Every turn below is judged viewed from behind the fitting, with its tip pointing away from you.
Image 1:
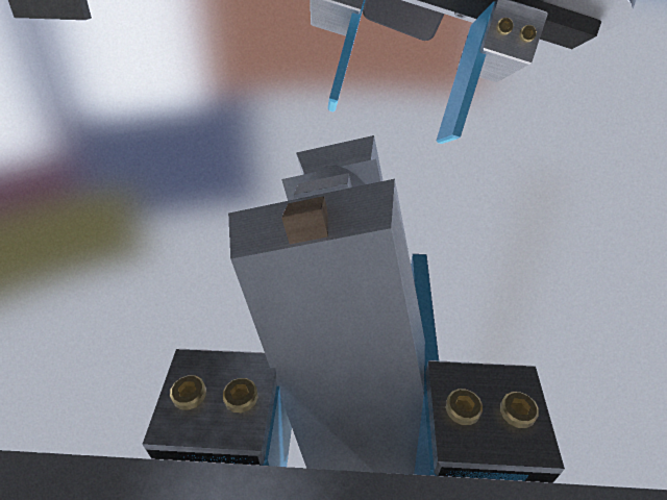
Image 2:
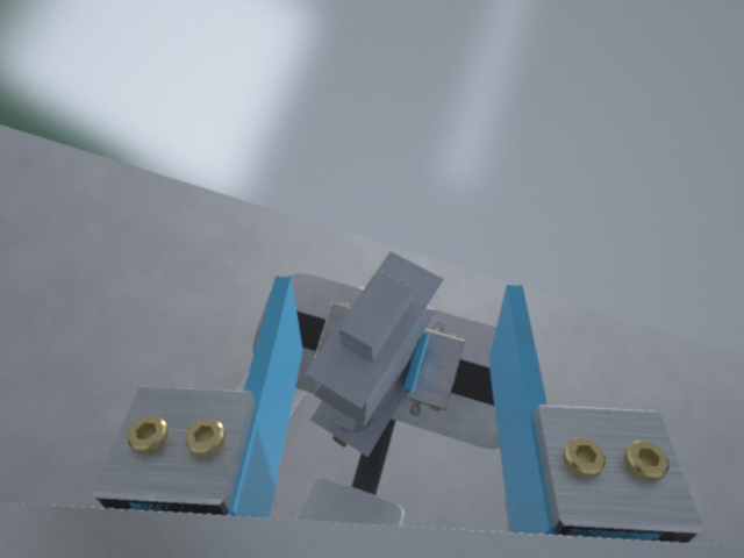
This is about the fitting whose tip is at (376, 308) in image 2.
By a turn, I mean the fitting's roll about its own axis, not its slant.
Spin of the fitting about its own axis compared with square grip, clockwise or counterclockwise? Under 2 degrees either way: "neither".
Counterclockwise
